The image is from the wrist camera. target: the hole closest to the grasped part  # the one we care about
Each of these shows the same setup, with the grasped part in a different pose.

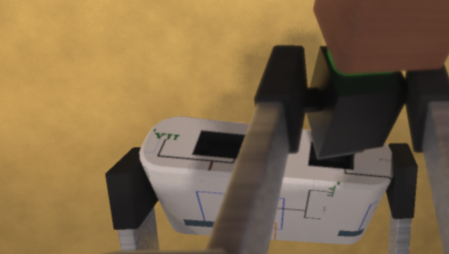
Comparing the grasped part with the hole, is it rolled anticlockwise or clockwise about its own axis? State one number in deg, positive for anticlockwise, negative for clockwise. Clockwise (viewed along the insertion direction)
19.1
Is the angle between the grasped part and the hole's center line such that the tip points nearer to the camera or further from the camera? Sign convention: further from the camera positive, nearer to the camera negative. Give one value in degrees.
-3.8
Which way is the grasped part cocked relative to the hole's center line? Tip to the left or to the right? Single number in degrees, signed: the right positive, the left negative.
-3.9
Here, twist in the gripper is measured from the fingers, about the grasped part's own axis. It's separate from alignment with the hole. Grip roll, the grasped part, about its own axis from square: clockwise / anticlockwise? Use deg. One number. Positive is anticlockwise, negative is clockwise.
18.7
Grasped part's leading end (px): (336, 144)
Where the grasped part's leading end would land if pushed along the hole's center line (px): (331, 164)

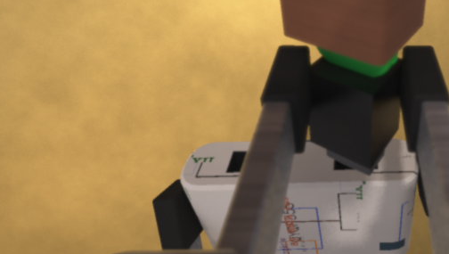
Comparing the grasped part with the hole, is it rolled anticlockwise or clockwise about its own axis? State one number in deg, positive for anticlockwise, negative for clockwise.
-30.9
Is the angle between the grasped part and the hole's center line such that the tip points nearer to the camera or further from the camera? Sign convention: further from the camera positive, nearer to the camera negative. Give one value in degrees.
-2.6
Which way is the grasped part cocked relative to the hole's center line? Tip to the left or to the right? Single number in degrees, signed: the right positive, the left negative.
-1.4
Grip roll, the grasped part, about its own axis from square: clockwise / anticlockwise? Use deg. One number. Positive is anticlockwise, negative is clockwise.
-30.9
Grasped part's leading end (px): (355, 156)
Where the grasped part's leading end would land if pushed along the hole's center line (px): (356, 186)

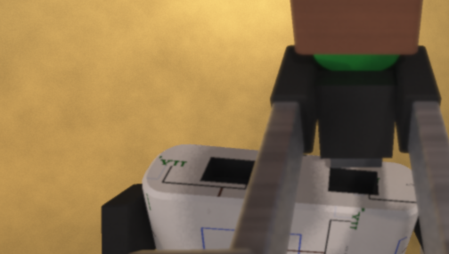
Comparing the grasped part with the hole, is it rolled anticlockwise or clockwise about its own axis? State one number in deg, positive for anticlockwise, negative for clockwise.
0.0
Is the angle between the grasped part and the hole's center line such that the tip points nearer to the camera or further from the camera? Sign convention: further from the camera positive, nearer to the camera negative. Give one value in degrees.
3.2
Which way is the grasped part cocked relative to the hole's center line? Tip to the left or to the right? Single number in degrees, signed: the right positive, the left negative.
7.6
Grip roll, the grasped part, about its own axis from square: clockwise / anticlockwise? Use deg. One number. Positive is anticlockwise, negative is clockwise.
0.0
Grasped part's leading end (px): (356, 156)
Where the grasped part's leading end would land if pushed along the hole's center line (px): (352, 174)

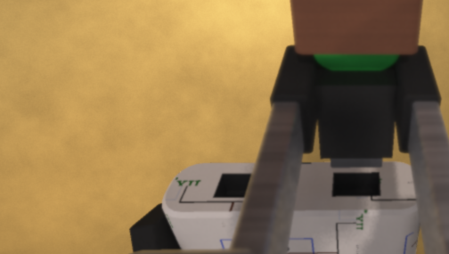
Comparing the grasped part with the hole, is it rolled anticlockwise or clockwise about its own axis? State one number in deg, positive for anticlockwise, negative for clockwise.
0.0
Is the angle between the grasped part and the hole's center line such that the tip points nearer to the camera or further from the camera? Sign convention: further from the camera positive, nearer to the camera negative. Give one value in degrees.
0.0
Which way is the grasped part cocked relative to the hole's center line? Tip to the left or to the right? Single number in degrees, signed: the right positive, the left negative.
0.0
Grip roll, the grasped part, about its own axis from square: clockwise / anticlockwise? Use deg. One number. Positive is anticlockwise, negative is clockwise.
0.0
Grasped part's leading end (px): (356, 156)
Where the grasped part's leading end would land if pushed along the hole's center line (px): (356, 184)

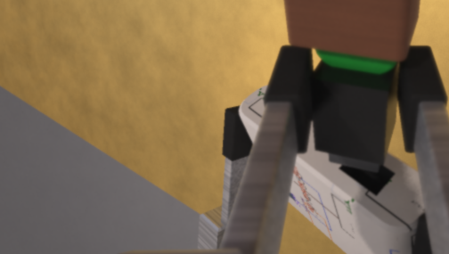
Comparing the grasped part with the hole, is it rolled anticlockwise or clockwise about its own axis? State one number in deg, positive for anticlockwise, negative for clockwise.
26.0
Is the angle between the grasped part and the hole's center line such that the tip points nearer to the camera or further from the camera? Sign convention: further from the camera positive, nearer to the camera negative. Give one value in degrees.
-5.8
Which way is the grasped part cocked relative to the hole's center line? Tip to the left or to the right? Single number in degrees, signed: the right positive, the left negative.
-7.7
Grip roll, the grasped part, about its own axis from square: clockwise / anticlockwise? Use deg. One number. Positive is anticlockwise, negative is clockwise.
-15.9
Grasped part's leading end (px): (357, 156)
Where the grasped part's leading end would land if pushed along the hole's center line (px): (359, 165)

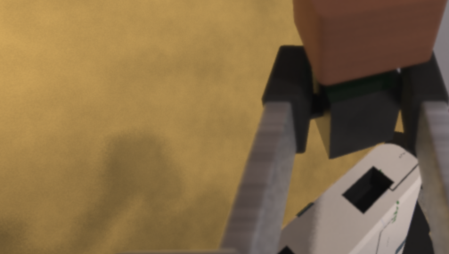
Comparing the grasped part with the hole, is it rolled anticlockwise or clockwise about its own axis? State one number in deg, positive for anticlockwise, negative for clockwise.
-26.0
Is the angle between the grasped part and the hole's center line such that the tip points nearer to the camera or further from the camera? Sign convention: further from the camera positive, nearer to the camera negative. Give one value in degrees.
8.5
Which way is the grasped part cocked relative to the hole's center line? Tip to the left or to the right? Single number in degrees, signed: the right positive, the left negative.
-1.2
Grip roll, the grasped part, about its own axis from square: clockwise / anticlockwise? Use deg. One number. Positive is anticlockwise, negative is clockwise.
20.9
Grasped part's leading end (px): (349, 141)
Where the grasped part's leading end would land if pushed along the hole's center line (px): (347, 164)
